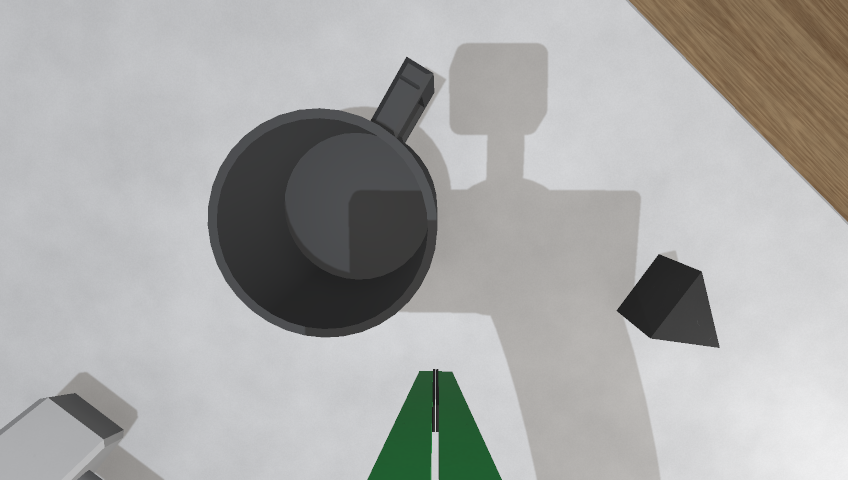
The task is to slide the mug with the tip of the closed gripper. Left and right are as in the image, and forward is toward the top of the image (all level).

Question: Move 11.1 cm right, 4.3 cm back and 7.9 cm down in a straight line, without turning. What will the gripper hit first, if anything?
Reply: Nothing
